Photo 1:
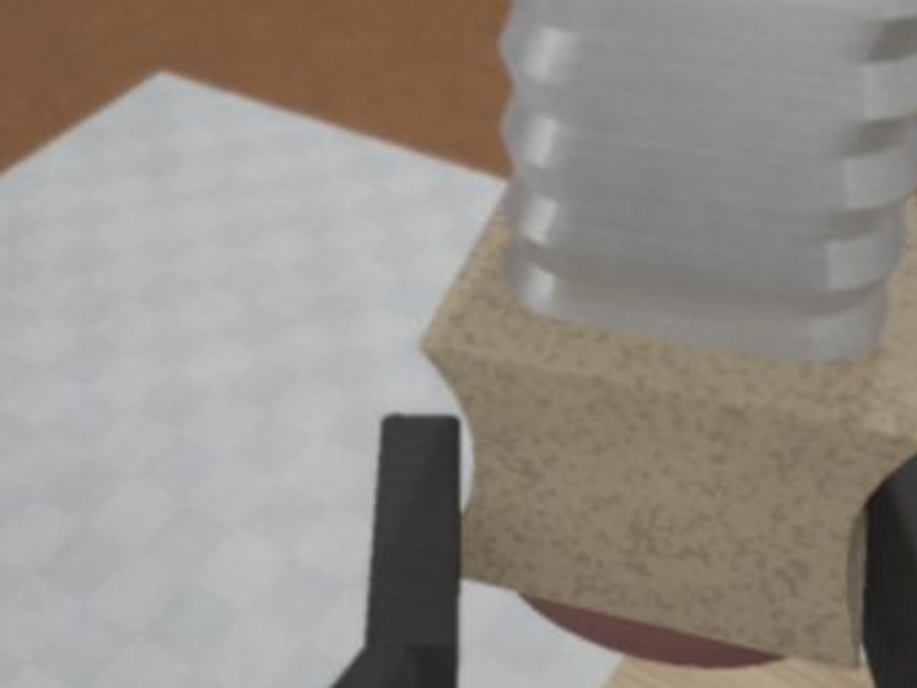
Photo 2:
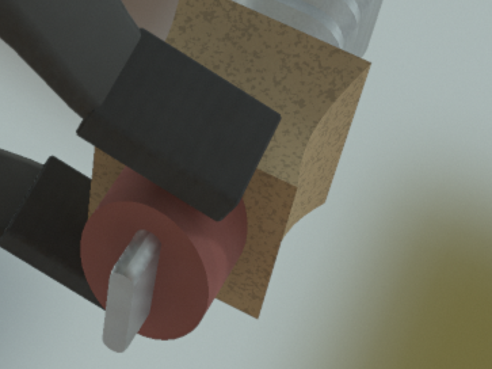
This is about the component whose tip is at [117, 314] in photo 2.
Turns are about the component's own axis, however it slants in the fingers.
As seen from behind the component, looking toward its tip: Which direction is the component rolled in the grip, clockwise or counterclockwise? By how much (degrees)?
18 degrees clockwise
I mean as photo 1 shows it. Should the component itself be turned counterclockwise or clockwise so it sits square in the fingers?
Counterclockwise
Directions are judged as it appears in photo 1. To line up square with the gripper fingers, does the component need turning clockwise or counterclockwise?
Counterclockwise
